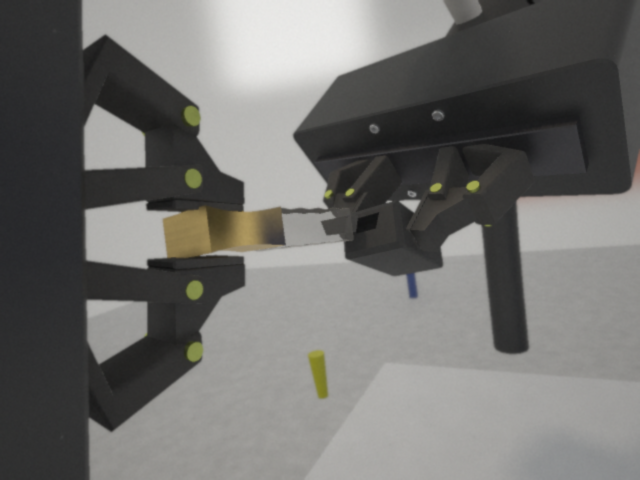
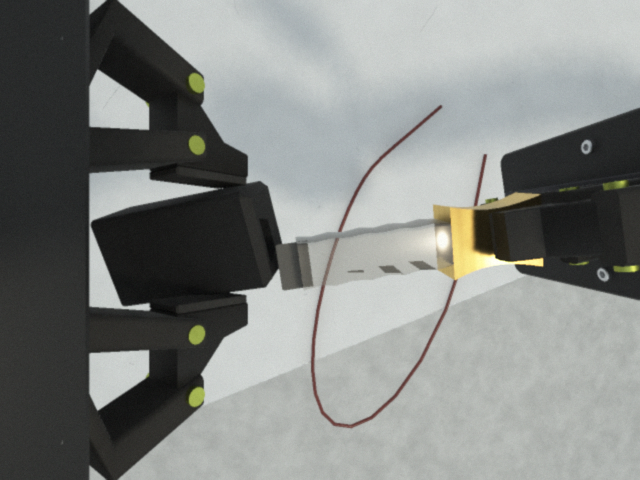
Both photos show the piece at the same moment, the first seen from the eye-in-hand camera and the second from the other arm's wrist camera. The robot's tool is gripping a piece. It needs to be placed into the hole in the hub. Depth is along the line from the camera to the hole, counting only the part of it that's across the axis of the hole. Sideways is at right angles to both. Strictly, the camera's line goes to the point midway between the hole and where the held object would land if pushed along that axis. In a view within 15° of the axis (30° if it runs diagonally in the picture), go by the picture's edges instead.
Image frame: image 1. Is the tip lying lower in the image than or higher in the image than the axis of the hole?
lower
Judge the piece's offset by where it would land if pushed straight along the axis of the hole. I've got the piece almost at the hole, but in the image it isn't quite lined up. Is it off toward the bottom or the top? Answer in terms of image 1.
bottom
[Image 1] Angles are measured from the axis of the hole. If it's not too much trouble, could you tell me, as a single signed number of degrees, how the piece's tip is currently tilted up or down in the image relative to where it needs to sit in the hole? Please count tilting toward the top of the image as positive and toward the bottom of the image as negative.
+16°
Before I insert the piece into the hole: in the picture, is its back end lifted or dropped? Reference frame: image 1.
Dropped
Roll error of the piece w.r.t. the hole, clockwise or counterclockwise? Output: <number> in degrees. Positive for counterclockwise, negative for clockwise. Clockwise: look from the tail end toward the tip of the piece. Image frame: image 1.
-6
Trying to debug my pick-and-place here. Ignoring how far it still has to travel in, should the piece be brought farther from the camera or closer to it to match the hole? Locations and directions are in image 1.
Closer
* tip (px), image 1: (346, 225)
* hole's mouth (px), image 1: (365, 223)
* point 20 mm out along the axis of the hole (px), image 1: (338, 209)
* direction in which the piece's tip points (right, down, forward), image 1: [0.62, -0.06, 0.78]
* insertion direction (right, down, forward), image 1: [0.58, 0.23, 0.78]
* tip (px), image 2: (278, 265)
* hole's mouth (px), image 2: (268, 237)
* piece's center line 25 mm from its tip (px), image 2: (364, 252)
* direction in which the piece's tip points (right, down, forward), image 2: [-0.99, 0.14, -0.08]
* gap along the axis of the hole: 1.2 mm
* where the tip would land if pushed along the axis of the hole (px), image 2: (274, 266)
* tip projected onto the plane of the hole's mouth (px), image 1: (348, 226)
